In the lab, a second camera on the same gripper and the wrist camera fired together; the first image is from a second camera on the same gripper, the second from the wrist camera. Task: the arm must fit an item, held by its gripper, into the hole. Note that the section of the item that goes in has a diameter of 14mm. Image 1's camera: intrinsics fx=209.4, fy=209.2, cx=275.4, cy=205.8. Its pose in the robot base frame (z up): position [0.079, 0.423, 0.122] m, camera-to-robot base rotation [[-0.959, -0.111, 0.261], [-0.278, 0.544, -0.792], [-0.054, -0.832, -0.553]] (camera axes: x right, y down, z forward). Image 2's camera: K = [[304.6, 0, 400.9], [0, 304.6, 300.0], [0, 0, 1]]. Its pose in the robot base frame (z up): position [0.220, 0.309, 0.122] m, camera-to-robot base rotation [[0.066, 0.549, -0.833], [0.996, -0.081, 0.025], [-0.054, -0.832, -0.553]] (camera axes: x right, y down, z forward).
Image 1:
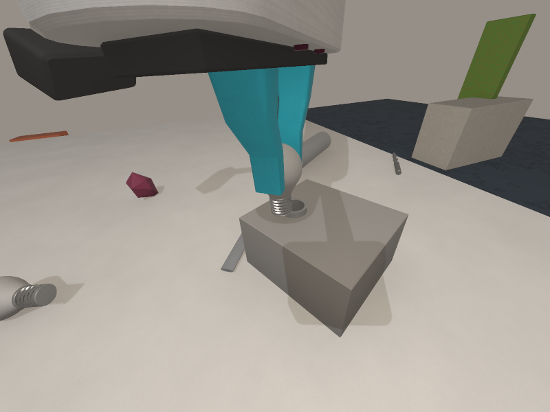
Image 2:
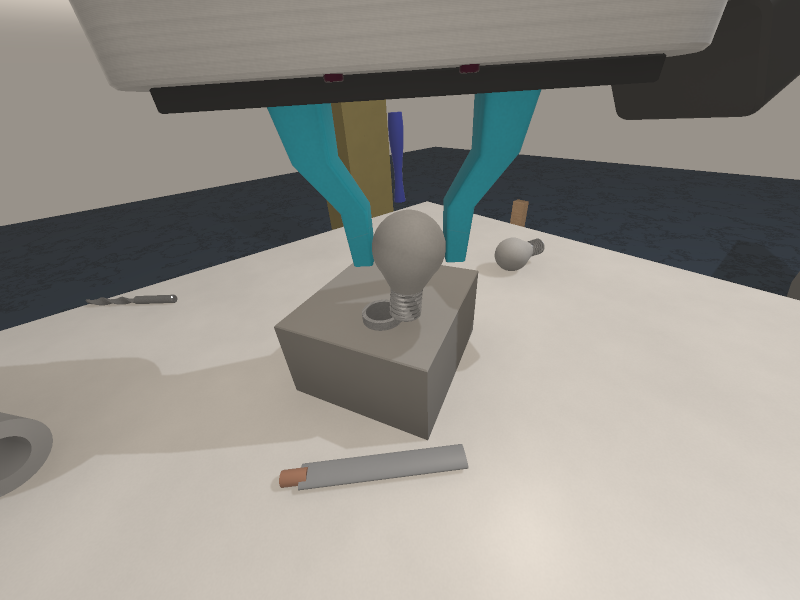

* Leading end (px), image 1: (281,210)
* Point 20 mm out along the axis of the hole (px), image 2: (377,272)
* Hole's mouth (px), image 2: (381,310)
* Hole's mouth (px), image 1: (293,205)
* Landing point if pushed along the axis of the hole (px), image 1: (281,212)
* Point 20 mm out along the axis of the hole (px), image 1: (293,179)
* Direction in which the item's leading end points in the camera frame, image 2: [-0.03, 0.83, 0.56]
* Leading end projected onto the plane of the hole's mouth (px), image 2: (405,316)
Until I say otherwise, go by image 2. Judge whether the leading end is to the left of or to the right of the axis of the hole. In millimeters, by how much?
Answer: 10.4 mm right
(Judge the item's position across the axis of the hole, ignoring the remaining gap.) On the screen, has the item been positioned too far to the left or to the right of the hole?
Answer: It has been positioned too far to the right.
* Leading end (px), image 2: (405,312)
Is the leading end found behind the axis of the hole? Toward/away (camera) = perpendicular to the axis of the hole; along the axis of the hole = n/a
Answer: No
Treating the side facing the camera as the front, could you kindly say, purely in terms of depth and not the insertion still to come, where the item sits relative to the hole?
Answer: In front of it
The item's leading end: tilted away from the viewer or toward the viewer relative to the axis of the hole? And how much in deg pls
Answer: 1° away
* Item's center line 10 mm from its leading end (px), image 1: (280,198)
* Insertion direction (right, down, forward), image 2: [0.05, 0.83, 0.55]
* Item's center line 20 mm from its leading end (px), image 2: (407,272)
